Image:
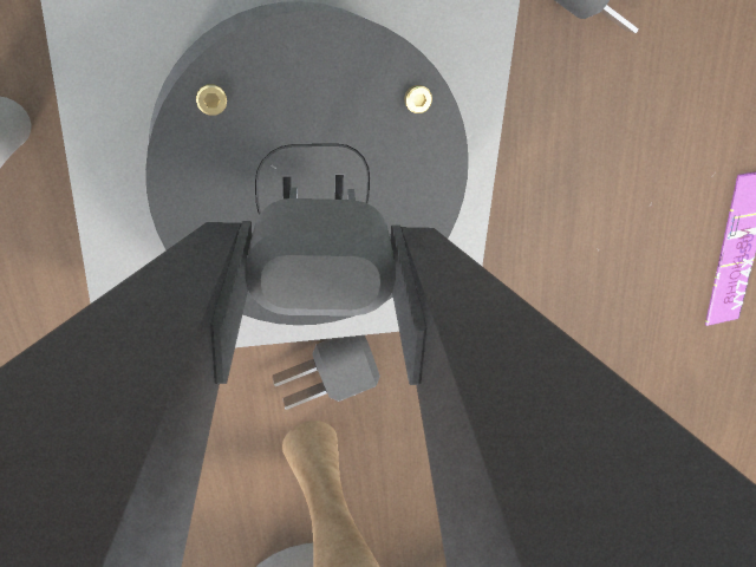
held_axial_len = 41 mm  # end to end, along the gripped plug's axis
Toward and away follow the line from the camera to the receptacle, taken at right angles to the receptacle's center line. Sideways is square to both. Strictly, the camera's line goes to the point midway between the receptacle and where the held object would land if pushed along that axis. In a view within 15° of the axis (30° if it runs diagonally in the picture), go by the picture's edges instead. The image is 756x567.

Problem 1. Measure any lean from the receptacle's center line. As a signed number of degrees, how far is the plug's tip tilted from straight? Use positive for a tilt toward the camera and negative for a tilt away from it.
-6°

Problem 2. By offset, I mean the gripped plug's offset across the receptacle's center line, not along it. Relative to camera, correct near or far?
Far

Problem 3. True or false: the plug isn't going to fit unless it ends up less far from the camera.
False

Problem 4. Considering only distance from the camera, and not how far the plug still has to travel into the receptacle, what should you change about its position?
Move it farther from the camera

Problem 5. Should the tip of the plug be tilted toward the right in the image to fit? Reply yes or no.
no

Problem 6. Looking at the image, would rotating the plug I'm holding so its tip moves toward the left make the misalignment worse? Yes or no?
No
